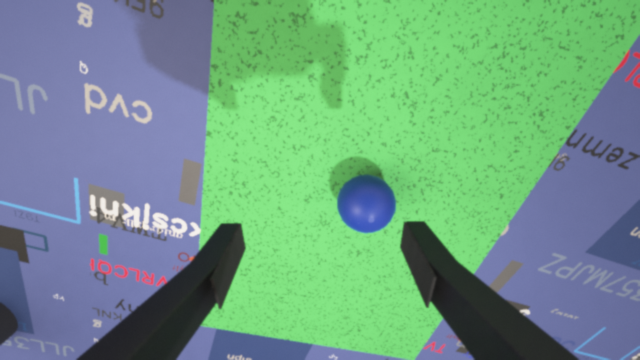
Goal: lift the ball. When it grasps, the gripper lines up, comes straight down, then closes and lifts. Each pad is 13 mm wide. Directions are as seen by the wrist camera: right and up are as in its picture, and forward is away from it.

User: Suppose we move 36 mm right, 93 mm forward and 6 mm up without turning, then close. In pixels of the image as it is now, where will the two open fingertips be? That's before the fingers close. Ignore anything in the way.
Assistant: [326, 201] and [407, 200]

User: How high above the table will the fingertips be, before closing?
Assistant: 23 mm

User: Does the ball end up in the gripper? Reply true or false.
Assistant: true
